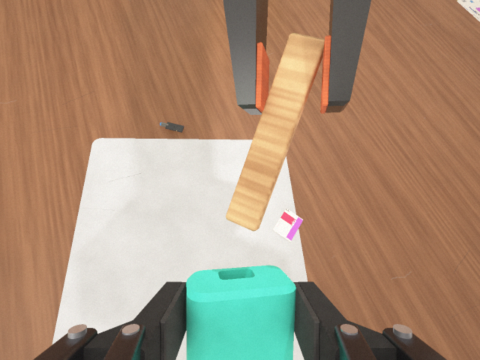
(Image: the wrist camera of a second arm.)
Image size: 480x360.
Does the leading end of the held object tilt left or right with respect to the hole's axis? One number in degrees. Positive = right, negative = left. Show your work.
Leading end at (241,224)
50 mm back along its center line: (284,106)
If it were straight, that would be at (244,100)
The difference has a component of 39.9 px right
At about 2.54 px/mm, that's 39.9 / 2.54 = 15.7 mm
Its rear end leans asin(15.7 / 50) = 18° that way, so its leading end points left
So: -18
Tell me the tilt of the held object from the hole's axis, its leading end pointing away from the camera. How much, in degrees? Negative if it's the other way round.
2
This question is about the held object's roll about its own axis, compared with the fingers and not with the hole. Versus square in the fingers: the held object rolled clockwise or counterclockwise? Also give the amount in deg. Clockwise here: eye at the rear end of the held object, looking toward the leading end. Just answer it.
2° clockwise
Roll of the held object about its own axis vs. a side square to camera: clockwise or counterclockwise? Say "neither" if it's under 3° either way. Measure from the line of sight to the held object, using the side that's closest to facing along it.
Clockwise
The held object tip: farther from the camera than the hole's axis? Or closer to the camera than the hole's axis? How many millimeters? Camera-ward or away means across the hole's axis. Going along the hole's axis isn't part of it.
7.7 mm closer
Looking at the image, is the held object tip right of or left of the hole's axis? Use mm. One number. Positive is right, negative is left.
1.9
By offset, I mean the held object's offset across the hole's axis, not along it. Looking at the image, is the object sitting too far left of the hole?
No
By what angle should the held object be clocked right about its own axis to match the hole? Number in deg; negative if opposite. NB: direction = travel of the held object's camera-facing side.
31
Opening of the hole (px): (236,274)
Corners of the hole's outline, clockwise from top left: (217,271), (251,268), (256,277), (220,280)
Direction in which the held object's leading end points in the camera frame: [-0.33, 0.94, 0.11]
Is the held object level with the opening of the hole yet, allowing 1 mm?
No
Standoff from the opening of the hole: 24.9 mm
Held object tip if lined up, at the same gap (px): (237,219)
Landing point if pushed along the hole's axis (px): (240,282)
